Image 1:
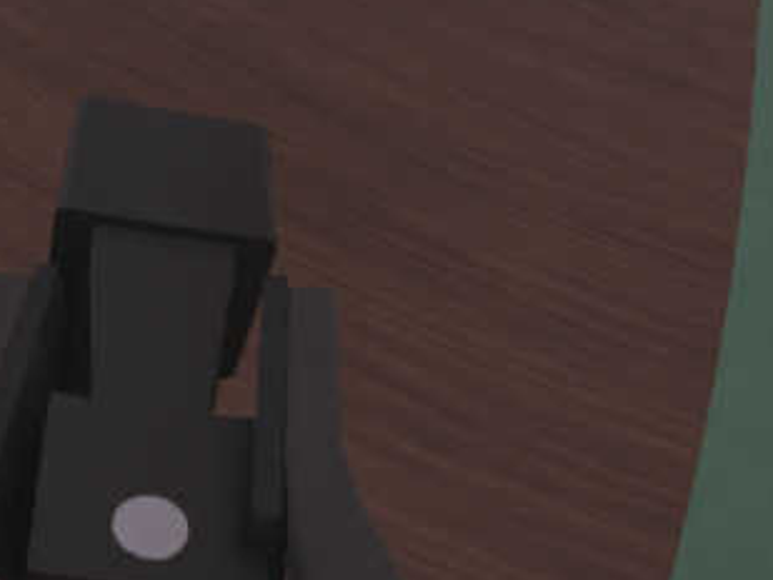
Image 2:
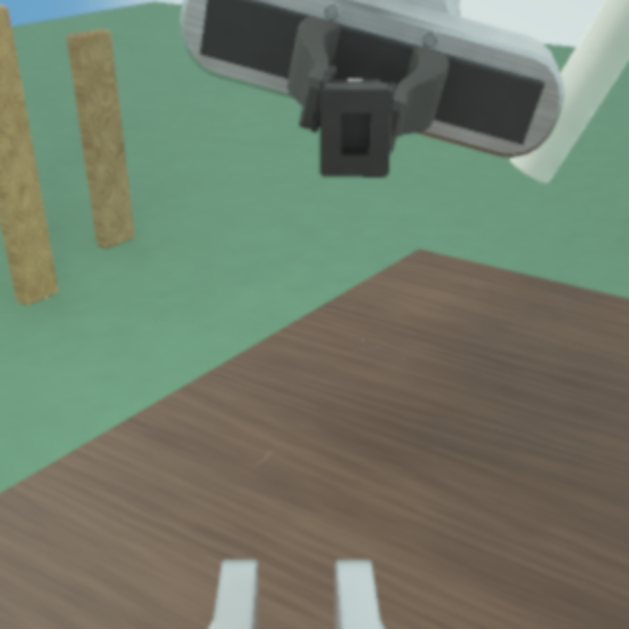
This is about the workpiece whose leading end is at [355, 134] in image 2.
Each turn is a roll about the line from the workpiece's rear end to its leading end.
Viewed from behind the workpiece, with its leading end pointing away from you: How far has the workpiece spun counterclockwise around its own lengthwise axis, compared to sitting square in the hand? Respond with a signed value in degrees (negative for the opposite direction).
-13.4
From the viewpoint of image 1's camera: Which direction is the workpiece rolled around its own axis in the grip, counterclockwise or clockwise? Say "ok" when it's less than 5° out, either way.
Clockwise
